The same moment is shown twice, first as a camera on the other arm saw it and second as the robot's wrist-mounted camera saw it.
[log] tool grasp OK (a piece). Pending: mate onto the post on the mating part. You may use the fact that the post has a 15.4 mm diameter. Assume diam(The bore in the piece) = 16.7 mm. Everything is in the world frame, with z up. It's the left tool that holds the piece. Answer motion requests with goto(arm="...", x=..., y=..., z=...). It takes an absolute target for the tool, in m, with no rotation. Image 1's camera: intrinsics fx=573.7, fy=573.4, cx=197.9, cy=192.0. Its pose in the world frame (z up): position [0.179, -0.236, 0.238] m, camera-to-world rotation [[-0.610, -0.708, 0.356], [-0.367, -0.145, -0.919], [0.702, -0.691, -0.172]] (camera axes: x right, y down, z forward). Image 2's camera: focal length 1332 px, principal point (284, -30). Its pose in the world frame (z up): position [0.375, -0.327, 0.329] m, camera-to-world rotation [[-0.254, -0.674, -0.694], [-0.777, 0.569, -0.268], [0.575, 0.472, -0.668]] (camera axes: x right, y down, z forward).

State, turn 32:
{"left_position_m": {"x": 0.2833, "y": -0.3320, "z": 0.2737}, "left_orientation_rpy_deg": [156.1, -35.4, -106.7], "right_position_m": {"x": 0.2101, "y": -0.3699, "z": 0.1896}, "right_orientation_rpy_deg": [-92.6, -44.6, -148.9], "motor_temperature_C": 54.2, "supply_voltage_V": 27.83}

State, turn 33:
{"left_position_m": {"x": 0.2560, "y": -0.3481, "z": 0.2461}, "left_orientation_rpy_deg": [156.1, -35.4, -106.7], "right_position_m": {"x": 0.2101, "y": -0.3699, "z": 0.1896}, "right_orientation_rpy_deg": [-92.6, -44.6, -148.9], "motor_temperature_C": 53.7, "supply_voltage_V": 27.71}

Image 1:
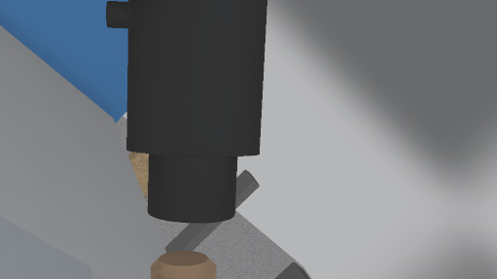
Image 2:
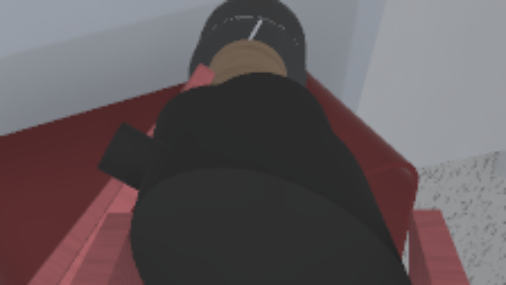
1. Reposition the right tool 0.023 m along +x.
goto(arm="right", x=0.2331, y=-0.3699, z=0.1896)
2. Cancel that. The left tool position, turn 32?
{"x": 0.2833, "y": -0.3320, "z": 0.2737}
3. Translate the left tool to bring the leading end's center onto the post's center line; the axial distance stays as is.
goto(arm="left", x=0.2548, y=-0.3435, z=0.2450)
